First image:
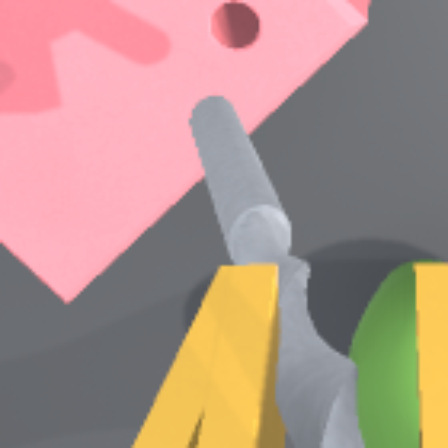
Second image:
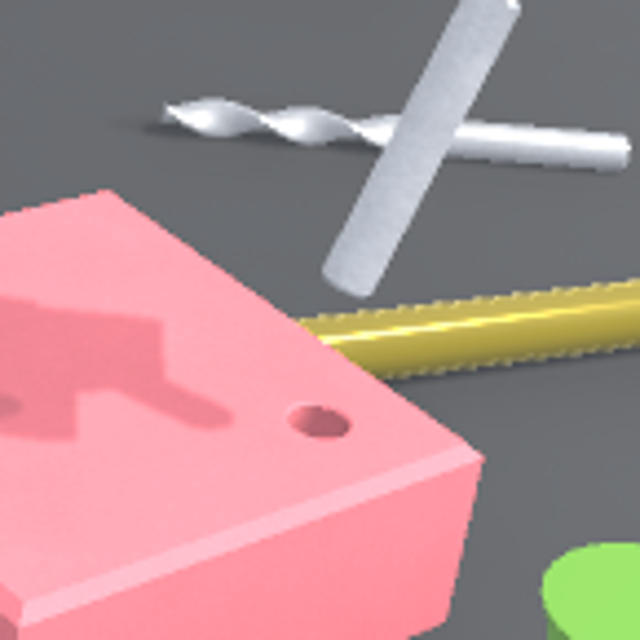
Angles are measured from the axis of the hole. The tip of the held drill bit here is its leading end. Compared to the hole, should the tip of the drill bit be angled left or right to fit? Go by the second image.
Right.
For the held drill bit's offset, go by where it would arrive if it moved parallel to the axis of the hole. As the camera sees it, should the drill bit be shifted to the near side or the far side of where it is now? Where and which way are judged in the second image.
the far side
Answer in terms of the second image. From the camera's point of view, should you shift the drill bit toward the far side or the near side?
The far side
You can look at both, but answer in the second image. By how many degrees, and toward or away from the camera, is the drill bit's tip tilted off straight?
14 degrees, toward the camera.
